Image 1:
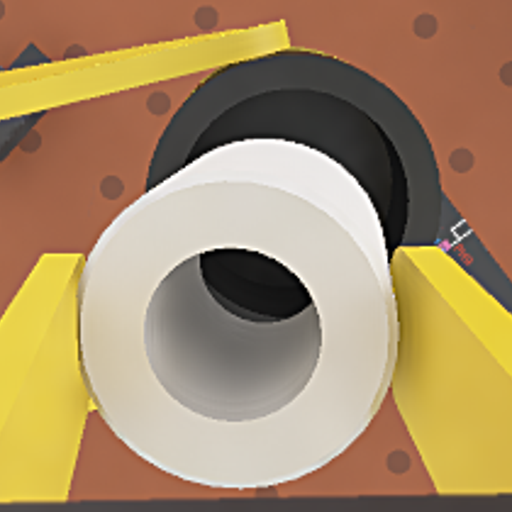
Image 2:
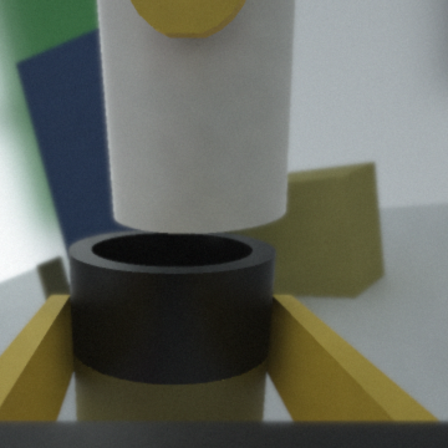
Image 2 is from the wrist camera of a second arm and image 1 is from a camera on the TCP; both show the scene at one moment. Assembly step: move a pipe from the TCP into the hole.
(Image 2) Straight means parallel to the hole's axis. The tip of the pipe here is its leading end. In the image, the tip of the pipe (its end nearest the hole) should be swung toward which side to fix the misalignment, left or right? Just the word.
left

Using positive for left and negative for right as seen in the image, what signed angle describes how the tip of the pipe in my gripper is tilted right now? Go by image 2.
-3°

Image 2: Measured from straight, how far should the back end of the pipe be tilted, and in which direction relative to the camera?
4°, away from the camera

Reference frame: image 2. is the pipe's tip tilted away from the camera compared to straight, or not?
yes

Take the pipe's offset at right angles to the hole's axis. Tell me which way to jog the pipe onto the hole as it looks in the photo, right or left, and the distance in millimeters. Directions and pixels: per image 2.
Left, 6.0 millimeters

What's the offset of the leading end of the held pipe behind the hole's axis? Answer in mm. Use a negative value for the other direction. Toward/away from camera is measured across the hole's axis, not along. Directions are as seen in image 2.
-5.7

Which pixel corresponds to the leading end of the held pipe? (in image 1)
(263, 259)

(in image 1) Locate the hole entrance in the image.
(292, 206)

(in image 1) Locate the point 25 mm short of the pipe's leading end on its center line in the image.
(250, 291)

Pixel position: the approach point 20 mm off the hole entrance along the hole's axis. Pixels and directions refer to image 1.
(296, 228)

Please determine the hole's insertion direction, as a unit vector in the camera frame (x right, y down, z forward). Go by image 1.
[0.05, -0.25, 0.97]

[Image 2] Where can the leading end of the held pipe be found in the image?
(198, 210)

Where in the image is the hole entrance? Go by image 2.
(171, 247)

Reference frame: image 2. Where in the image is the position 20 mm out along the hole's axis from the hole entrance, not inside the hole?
(172, 158)

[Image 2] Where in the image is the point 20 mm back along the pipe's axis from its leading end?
(197, 113)

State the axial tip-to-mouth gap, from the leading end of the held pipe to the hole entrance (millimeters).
9.5

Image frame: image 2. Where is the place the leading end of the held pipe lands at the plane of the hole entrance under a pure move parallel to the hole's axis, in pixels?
(197, 253)

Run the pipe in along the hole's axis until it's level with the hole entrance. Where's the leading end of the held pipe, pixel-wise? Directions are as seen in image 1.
(263, 247)
